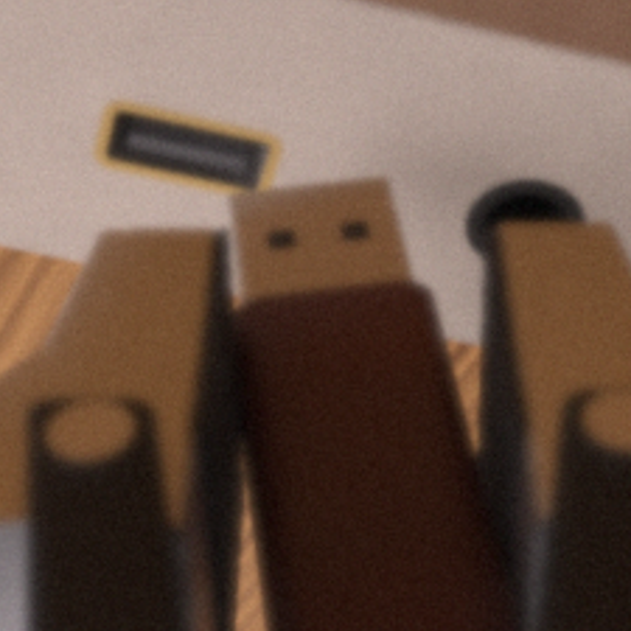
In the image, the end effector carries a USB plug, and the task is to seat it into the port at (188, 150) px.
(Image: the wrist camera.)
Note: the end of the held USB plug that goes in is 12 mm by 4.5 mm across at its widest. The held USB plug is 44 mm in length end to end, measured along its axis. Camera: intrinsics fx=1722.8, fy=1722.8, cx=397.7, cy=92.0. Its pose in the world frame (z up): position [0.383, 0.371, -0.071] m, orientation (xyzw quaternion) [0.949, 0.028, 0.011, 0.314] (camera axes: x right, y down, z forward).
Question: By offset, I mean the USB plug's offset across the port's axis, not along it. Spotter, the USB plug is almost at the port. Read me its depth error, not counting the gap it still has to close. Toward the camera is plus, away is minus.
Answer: +4.5 mm

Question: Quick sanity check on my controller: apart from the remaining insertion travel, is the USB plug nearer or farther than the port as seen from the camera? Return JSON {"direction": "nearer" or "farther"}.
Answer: {"direction": "nearer"}

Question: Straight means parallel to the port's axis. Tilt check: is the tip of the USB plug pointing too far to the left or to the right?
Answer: left

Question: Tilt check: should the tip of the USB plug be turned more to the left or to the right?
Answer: right

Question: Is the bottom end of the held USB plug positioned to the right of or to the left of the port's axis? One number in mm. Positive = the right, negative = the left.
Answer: 9.7

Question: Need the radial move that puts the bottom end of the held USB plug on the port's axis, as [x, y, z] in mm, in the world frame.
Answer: [-10.0, -3.8, 0.0]

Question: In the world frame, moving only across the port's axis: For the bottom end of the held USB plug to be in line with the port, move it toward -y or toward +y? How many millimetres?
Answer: 3.8 mm -y

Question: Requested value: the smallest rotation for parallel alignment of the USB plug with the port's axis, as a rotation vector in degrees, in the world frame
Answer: [-2, -10, 0]

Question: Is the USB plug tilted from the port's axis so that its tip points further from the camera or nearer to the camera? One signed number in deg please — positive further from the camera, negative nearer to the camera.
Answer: -1

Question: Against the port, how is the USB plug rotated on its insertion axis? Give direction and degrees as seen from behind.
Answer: Anticlockwise 16°

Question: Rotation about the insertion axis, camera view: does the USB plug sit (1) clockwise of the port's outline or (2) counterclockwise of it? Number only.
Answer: 2

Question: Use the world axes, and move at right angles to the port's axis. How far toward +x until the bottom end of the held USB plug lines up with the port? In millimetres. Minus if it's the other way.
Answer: -10.0
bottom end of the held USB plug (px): [308, 205]
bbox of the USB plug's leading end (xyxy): [226, 173, 388, 236]
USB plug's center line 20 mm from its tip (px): [348, 409]
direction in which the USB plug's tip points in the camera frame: [-0.17, -0.62, 0.77]
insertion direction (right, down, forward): [0.00, -0.60, 0.80]
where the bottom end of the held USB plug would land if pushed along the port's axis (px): [314, 119]
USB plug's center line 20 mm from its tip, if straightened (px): [296, 403]
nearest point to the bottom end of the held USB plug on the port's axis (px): [174, 237]
